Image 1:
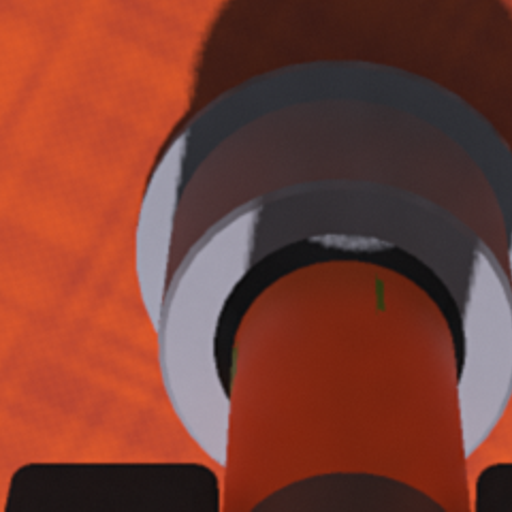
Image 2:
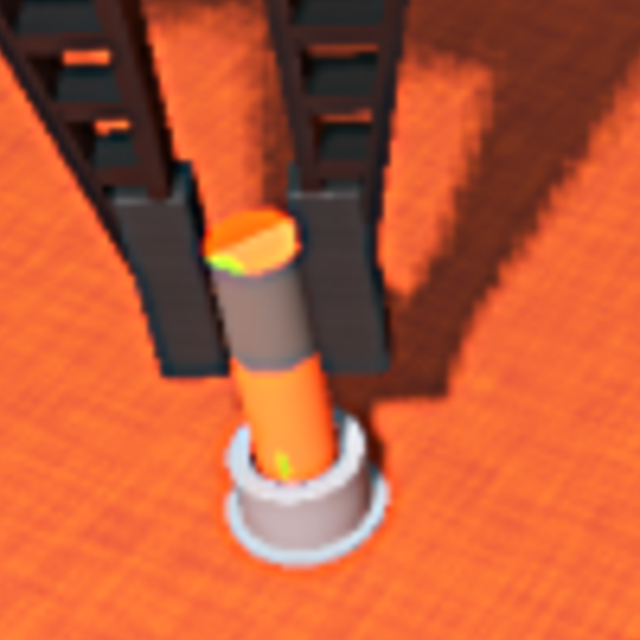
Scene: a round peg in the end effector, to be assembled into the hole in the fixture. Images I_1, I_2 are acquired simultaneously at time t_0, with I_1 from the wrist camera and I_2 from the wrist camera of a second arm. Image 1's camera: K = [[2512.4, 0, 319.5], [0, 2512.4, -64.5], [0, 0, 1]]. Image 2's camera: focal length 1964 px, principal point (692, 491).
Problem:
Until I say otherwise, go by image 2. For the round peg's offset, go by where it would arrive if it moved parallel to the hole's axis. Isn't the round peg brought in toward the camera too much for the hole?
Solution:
Yes

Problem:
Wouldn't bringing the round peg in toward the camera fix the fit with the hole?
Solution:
No

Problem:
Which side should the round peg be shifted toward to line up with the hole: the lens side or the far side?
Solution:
the far side
